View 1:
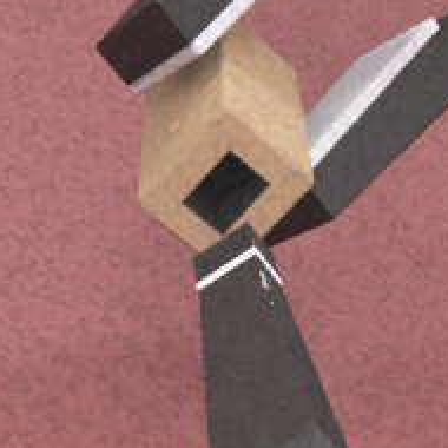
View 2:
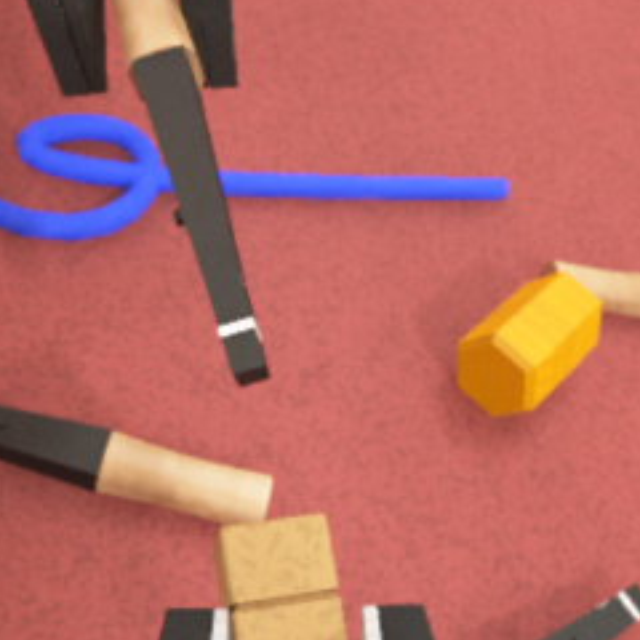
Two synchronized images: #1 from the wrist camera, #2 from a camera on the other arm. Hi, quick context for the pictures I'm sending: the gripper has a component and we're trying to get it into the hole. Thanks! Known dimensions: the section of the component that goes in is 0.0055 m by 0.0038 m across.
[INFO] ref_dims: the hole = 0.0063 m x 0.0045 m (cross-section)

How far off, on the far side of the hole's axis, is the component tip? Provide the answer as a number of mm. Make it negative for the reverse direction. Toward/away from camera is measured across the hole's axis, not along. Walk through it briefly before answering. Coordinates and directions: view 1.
View 1: leading end at (232, 255), hole at (225, 193)
View 2: leading end at (252, 376), hole at (266, 531)
Let g be the gap along the axis, d the offset away from view 1's camera, and s the offset to the right in view 1
s ≈ 0.3 mm
In view 1 it looks 4.9 mm out along the axis: 0.39 g + 0.92 d = 4.9
In view 2 it looks 16.8 mm out along the axis: 0.99 g - 0.11 d + 0.13 s = 16.8
Solving: g = 16.7 mm, d = -1.8 mm
Final answer: -1.8
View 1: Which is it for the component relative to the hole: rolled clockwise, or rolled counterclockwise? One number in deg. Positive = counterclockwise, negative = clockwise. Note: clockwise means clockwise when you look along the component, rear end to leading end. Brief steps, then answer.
Across its leading end, its midline runs from (204, 273) to (260, 236)
Matched to the hole, that would run from (210, 278) to (254, 231)
So it's rolled about 14° clockwise
Final answer: -14
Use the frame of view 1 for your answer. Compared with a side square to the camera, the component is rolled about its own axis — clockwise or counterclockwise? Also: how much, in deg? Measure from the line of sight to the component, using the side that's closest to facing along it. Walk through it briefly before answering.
Across its leading end, its midline runs from (204, 273) to (260, 236)
Square to the camera, that would run from (199, 263) to (265, 247)
So it's rolled about 22° counterclockwise
Final answer: 22° counterclockwise
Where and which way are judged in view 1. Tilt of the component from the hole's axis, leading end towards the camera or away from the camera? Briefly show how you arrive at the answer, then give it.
If it were straight, the component would be seen about 25° from end-on
It's seen about 29° from end-on
Its rear end leans 29 - 25 = 4° away from the camera, so its leading end points towards the camera
Final answer: towards
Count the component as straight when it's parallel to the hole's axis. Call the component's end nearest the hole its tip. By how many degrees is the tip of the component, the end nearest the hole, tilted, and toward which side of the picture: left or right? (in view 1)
5° to the left
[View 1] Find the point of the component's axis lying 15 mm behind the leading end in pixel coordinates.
(255, 353)
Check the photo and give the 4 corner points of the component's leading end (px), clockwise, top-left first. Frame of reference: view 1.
(191, 257), (247, 220), (273, 253), (217, 289)
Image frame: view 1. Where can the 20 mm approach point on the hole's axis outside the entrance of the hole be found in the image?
(230, 293)
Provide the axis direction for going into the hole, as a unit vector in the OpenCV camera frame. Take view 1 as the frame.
[-0.07, -0.59, 0.81]
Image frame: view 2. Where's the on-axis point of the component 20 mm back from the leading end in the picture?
(205, 211)
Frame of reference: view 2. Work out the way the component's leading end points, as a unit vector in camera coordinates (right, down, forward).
[0.27, 0.95, -0.15]
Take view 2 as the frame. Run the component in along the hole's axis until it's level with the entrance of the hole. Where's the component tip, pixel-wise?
(277, 527)
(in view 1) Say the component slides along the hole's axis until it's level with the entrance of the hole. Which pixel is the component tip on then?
(228, 174)
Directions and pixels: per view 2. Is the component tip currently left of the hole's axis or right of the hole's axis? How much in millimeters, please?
1.2 mm right
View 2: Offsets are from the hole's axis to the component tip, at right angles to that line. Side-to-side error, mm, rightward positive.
1.2 mm
